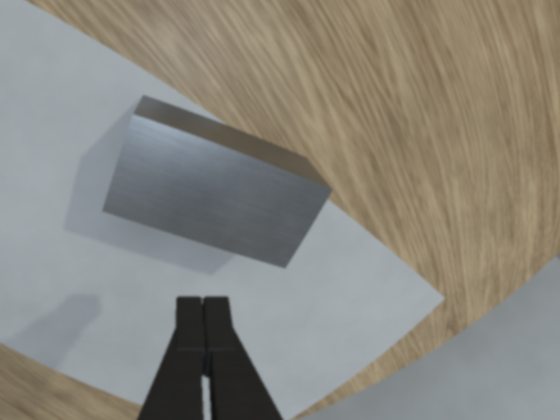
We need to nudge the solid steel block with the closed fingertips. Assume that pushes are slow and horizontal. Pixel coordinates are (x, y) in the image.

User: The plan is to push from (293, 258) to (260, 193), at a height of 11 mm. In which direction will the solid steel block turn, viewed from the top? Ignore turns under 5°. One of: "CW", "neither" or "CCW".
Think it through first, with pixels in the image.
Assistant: In the image, it goes mostly up.
The center of mass is at (215, 180). Projected to the push's height, it's at (213, 173).
The push's line passes right of the center of mass.
Pushing up, right of the center of mass, turns it counterclockwise.
Answer: CCW
